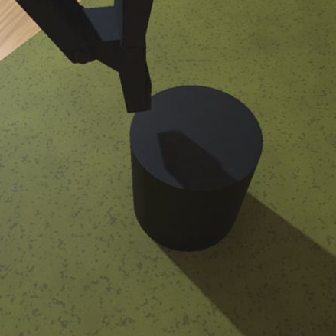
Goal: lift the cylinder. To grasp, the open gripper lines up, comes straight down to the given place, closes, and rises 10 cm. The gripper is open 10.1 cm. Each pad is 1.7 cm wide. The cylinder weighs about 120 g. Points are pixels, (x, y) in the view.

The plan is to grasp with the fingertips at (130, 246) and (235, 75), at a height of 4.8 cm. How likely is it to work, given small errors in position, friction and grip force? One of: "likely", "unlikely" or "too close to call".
likely
